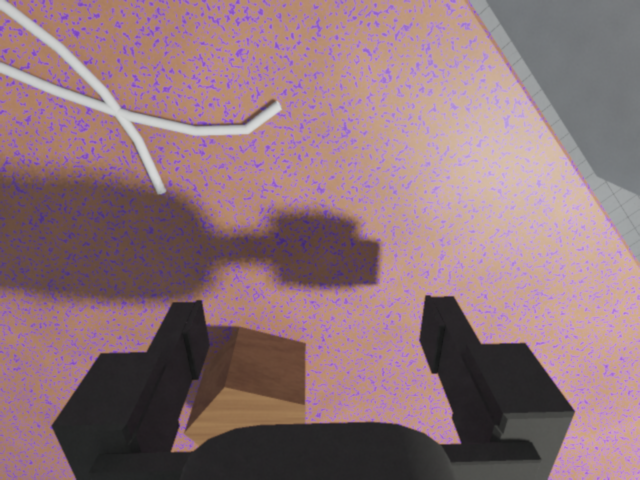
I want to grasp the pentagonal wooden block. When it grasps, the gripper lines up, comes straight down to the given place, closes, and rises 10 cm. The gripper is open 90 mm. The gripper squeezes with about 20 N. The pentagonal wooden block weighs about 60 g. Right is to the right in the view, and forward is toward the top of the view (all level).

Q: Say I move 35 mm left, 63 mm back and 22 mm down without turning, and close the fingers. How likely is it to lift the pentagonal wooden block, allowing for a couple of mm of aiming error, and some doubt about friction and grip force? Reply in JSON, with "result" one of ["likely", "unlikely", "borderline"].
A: {"result": "likely"}

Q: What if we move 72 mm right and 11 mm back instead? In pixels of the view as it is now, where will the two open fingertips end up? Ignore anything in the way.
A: (376, 341) and (582, 336)

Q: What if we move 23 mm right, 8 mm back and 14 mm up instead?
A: (260, 360) and (486, 355)

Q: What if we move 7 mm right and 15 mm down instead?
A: (231, 300) and (429, 296)

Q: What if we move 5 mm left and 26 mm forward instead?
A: (185, 268) and (416, 263)
